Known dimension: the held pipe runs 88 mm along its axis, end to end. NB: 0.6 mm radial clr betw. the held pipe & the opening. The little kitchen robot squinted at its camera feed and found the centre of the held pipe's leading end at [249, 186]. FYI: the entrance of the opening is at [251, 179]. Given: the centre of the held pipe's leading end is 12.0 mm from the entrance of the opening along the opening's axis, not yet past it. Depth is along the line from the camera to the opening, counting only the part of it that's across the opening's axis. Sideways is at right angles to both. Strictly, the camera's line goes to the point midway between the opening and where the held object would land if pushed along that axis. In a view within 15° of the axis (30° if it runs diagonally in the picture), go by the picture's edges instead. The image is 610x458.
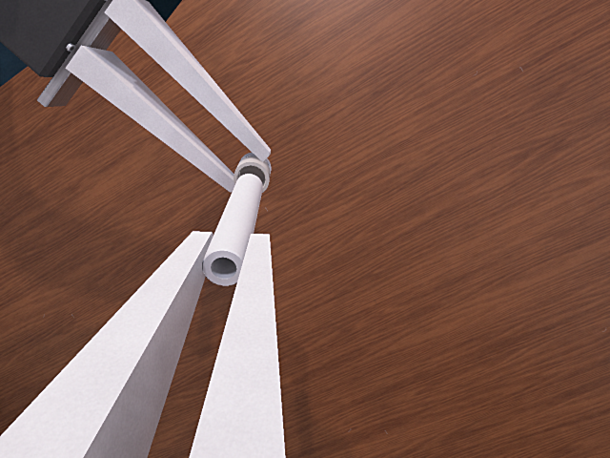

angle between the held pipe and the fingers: 0.2°
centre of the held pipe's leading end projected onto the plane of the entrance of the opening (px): [251, 180]
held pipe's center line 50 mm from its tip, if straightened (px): [238, 223]
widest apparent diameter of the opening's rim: 28 px
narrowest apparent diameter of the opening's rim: 26 px
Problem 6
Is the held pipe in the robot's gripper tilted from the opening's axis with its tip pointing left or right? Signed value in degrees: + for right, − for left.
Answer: 0.1
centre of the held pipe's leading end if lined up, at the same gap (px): [249, 185]
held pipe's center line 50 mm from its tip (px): [238, 223]
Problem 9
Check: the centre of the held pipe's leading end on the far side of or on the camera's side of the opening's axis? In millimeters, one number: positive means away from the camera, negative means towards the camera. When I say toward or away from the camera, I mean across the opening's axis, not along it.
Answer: 0.5
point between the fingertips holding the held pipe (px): [232, 241]
